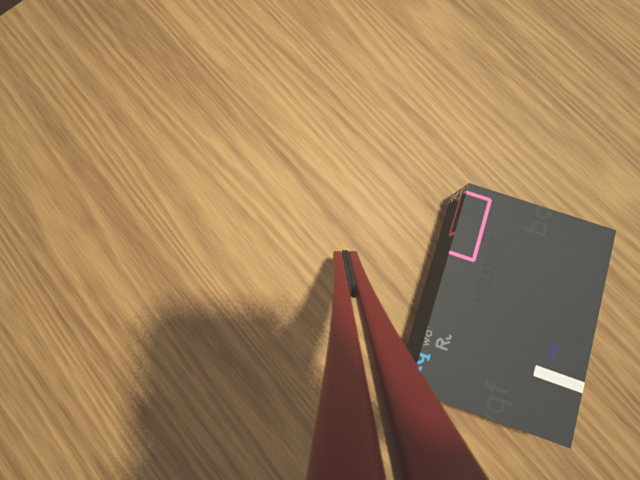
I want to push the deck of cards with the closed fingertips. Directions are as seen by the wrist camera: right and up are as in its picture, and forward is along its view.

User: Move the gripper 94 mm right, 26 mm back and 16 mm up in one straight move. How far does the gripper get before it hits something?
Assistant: All the way

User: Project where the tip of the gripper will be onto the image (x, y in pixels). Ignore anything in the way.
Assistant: (601, 217)
